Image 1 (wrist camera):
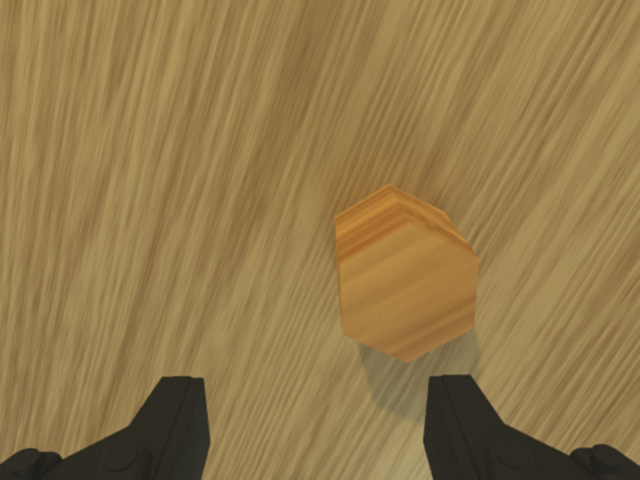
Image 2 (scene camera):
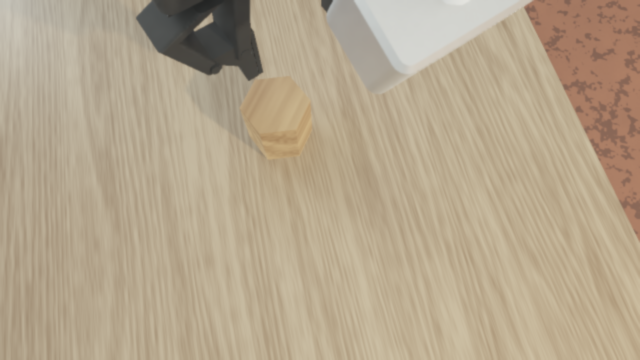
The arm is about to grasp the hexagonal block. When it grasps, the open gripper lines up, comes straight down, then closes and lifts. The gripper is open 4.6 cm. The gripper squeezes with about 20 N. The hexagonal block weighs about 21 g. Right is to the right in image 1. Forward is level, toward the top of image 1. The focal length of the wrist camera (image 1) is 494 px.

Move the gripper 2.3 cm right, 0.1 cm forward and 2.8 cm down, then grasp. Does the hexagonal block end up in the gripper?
Yes

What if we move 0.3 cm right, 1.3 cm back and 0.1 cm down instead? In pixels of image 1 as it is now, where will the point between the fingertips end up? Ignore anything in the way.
[332, 454]

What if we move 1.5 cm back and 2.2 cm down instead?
[316, 398]

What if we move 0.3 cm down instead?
[316, 401]

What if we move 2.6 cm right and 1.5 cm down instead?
[424, 364]

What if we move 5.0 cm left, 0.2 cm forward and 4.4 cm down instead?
[146, 301]
